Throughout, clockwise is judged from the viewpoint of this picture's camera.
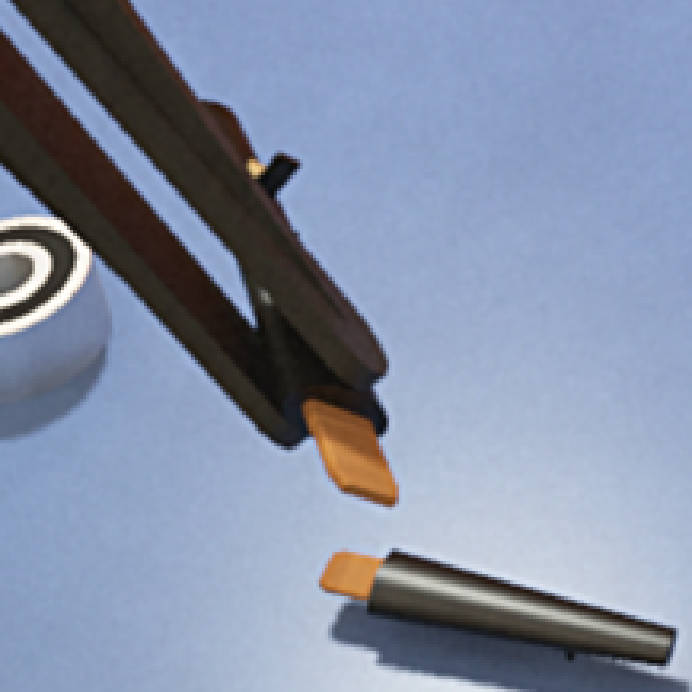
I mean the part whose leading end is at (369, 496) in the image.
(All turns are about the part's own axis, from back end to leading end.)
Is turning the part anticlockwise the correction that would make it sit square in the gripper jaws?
no
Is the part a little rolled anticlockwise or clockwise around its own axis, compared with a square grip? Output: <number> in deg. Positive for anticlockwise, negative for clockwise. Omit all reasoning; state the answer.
13
